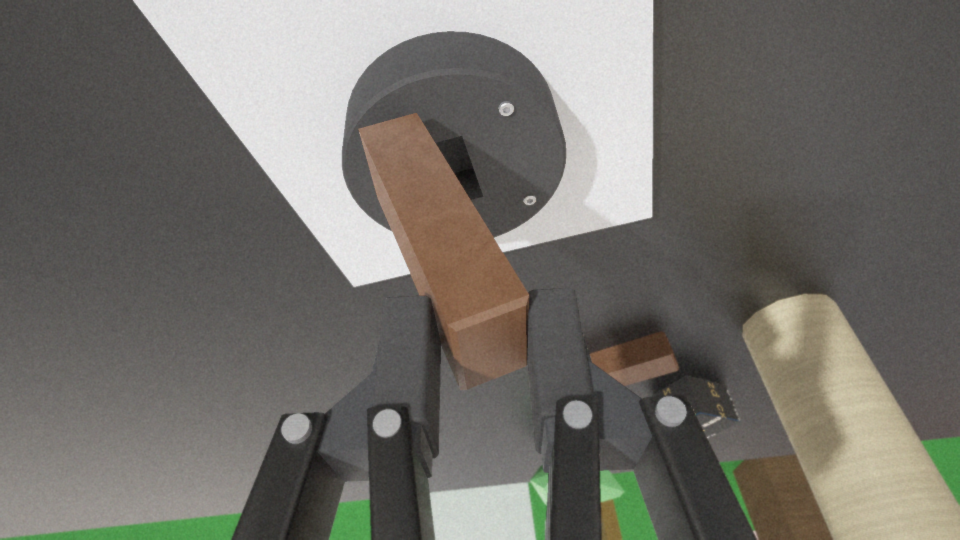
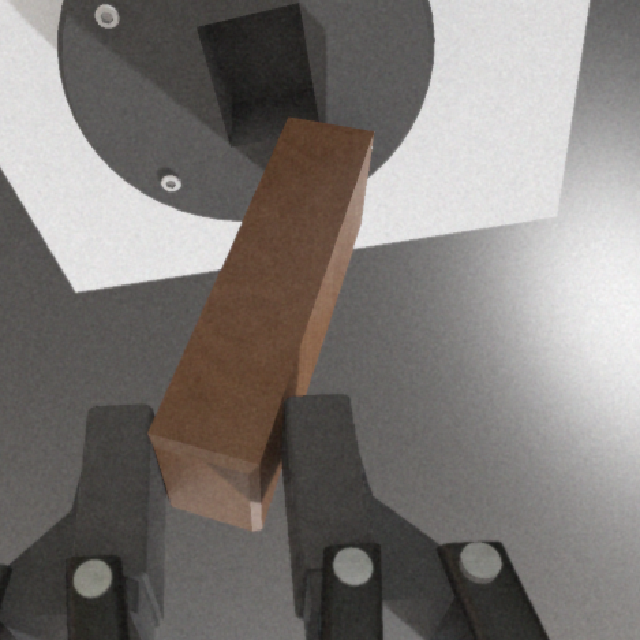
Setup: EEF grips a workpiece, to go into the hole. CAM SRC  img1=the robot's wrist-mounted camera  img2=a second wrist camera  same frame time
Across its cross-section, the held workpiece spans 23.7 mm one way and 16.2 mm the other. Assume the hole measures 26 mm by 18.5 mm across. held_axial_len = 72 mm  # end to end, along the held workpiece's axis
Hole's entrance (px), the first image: (445, 175)
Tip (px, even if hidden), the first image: (394, 154)
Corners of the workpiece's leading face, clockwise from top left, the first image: (362, 129), (411, 115), (423, 177), (379, 191)
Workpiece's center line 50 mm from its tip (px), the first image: (455, 274)
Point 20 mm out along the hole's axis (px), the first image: (448, 221)
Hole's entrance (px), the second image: (262, 81)
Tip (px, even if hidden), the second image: (328, 169)
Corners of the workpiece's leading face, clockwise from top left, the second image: (296, 119), (368, 131), (357, 215), (293, 202)
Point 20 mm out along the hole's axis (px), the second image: (261, 147)
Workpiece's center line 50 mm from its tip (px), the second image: (251, 372)
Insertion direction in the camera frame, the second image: [0.04, -0.80, 0.60]
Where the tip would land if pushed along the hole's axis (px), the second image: (326, 148)
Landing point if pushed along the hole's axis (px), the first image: (395, 140)

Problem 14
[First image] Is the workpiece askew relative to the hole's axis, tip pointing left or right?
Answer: Left

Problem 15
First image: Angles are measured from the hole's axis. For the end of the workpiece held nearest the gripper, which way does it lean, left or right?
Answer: right

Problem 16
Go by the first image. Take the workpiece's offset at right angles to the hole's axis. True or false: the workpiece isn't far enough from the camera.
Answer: True

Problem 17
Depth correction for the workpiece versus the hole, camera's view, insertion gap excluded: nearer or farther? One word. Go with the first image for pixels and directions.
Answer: farther

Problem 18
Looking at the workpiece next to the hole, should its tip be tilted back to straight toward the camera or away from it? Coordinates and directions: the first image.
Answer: Its tip should be tilted back toward the camera.

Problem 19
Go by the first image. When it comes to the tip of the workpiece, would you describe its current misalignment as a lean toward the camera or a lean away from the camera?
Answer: Away

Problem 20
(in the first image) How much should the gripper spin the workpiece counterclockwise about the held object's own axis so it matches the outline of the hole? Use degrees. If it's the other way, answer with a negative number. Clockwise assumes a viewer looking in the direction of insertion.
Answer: 11.4

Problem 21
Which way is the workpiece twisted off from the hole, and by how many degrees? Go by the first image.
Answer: Clockwise, 11.4°
